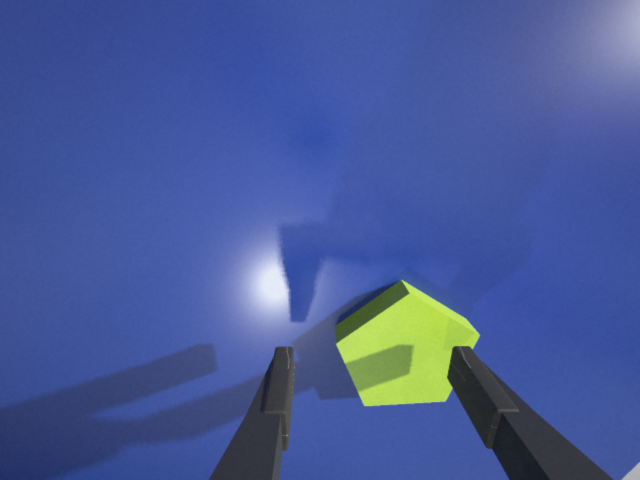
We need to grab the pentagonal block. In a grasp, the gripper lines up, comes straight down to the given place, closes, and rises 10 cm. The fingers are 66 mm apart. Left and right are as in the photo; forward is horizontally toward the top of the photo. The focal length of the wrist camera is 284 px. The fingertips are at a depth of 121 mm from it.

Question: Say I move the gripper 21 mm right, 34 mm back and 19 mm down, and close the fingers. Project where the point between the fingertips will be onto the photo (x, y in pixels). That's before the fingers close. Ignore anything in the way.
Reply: (400, 387)

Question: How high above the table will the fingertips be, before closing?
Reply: 5 mm

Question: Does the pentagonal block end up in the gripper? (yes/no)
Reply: yes

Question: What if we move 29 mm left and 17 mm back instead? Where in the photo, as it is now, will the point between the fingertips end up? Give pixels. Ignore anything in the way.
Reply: (305, 394)

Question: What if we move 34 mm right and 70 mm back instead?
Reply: (430, 473)

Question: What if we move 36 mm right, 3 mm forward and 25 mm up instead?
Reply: (492, 407)

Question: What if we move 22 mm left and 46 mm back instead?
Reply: (320, 440)

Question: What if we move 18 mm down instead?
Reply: (365, 335)

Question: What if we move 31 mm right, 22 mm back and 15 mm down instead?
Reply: (425, 375)
